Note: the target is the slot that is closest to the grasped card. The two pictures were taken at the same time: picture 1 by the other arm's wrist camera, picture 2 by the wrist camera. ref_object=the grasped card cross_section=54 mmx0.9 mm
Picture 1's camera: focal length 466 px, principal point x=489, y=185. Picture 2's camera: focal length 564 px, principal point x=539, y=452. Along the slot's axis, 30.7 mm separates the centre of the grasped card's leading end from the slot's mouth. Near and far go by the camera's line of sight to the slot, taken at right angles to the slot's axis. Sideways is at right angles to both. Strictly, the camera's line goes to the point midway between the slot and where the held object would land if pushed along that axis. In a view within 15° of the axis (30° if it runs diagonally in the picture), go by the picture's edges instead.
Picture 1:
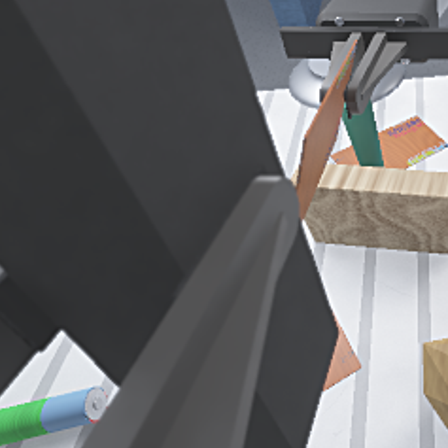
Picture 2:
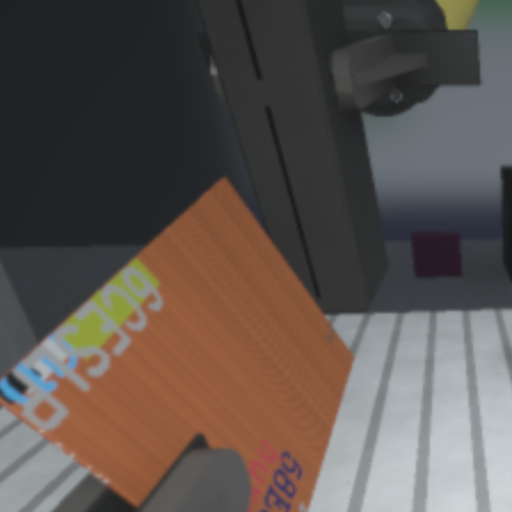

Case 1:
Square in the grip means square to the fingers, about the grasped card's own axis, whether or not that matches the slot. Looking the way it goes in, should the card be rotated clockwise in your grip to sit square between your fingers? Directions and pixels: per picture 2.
Yes

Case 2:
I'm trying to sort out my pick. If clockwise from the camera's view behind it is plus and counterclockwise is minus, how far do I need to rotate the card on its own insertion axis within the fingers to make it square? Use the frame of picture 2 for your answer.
20.2°

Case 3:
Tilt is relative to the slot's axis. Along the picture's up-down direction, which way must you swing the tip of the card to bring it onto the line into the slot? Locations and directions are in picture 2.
Downward

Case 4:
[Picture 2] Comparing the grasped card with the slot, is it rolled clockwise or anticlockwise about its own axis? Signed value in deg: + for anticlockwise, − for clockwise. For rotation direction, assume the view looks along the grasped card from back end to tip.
+20.4

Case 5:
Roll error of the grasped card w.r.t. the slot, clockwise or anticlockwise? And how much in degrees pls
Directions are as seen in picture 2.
anticlockwise, 20.4 degrees

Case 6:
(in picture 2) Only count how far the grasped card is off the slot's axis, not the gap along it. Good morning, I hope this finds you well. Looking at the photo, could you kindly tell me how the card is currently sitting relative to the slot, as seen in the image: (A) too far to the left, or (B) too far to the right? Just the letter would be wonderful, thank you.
B

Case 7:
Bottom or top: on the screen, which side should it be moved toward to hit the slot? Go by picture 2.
top

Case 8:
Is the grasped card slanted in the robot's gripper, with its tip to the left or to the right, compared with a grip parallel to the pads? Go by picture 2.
left

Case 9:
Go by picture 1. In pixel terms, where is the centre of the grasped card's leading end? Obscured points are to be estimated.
x=293, y=205

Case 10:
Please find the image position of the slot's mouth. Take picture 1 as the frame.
x=275, y=259

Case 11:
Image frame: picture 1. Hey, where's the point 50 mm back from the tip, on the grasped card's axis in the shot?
x=328, y=130

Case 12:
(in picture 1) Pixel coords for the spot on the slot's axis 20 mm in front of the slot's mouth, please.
x=299, y=209

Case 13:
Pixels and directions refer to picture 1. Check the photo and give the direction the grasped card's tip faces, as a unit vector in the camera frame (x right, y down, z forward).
[0.05, 0.59, -0.81]

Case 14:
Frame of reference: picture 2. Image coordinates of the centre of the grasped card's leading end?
x=296, y=278

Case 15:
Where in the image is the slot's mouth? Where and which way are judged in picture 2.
x=295, y=212

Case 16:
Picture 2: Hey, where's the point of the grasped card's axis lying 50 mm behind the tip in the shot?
x=235, y=387

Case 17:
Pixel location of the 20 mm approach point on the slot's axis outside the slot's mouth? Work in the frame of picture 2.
x=273, y=234

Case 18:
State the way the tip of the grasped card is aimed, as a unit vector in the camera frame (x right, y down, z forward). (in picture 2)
[-0.08, -0.67, 0.74]

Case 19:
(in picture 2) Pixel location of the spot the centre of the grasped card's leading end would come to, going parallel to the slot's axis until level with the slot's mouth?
x=326, y=238

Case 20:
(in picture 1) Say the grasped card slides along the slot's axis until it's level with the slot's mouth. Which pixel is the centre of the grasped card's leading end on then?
x=257, y=279
